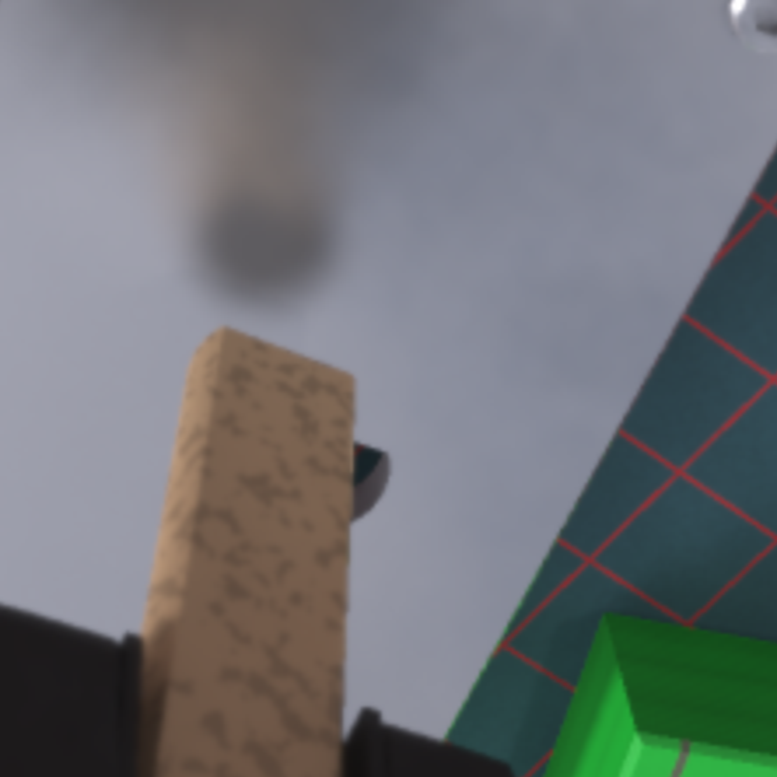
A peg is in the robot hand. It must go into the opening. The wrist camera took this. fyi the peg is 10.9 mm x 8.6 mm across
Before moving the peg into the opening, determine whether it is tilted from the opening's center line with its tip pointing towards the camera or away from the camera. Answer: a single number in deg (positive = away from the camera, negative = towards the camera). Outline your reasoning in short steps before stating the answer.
If it were straight, the peg would be seen about 33° from end-on
It's seen about 34° from end-on
Its back end leans 34 - 33 = 1° away from the camera, so its tip points towards the camera
Answer: -1

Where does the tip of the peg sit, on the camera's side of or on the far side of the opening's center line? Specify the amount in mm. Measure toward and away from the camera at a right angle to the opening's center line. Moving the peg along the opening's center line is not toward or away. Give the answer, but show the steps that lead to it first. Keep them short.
Tip at [271, 381], opening at [312, 468]
Gap along the axis ≈ 9.0 mm
Pushed straight in, it lands at [268, 309]
Its miss has a component of 161.5 px towards the camera
Scale that way ≈ 12.11 px/mm
Offset = 161.5 / 12.11 = 13.3 mm
Answer: camera's side, 13.3 mm

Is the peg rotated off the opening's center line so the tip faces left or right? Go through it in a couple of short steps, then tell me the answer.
Tip at [271, 381]
30 mm back along its center line: [235, 720]
If it were straight, that would be at [283, 710]
The difference has a component of 48.8 px left
At about 19.85 px/mm, that's 48.8 / 19.85 = 2.5 mm
Its back end leans asin(2.5 / 30) = 5° that way, so its tip points right
Answer: right
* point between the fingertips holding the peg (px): [226, 725]
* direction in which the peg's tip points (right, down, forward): [0.08, -0.41, 0.91]
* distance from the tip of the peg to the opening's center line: 13.6 mm
